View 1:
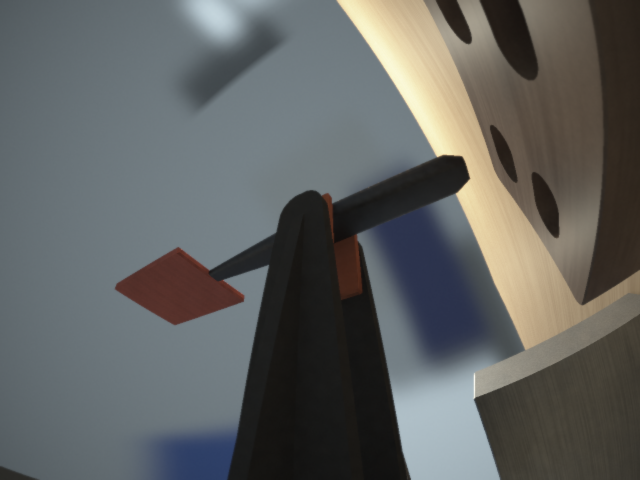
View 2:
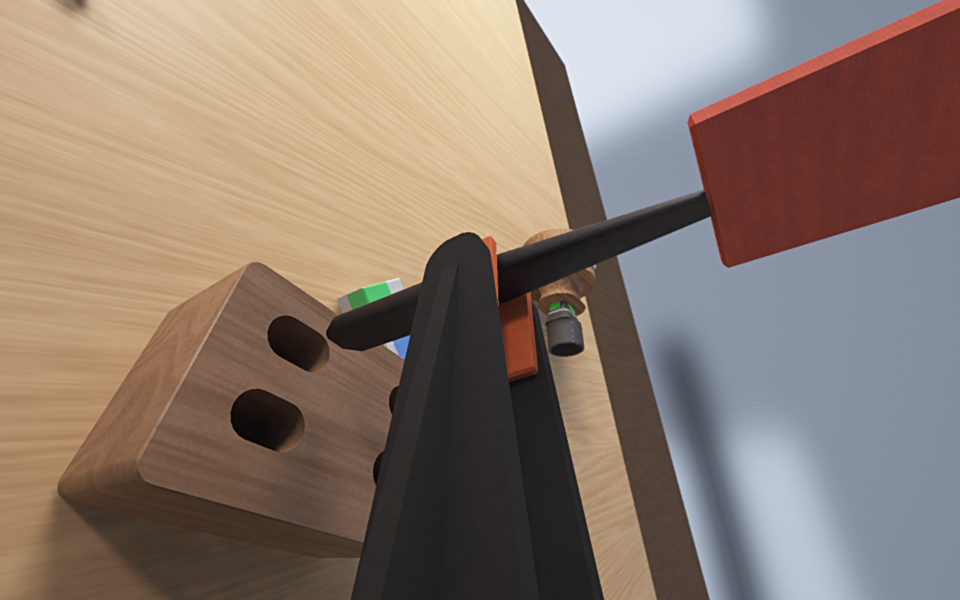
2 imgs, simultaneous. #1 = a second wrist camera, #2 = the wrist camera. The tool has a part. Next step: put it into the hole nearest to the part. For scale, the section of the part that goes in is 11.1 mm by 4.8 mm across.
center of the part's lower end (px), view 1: (466, 167)
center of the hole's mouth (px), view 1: (504, 154)
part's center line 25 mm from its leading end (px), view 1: (370, 208)
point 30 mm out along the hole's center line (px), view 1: (397, 211)
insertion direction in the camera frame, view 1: [0.82, -0.44, -0.37]
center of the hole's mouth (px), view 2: (300, 344)
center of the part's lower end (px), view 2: (337, 338)
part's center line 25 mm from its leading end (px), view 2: (427, 305)
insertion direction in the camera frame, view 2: [-0.82, 0.30, 0.49]
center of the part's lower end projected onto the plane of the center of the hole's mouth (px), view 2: (308, 349)
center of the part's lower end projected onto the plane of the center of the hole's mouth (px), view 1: (502, 147)
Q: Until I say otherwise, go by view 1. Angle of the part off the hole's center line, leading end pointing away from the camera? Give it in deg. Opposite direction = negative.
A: 0
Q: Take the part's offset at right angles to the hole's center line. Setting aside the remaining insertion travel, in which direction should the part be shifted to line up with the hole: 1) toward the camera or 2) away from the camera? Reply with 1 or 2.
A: 2
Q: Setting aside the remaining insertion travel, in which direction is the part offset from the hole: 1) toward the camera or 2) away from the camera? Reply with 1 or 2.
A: 1
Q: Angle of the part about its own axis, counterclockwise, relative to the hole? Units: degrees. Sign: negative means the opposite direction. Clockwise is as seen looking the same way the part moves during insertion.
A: 0
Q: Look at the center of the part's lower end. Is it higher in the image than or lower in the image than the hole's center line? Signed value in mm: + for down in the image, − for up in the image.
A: -1.6
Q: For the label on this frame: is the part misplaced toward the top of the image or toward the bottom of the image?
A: Top
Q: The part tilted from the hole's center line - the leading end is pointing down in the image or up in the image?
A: down
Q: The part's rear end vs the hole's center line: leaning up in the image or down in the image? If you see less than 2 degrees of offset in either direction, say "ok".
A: up
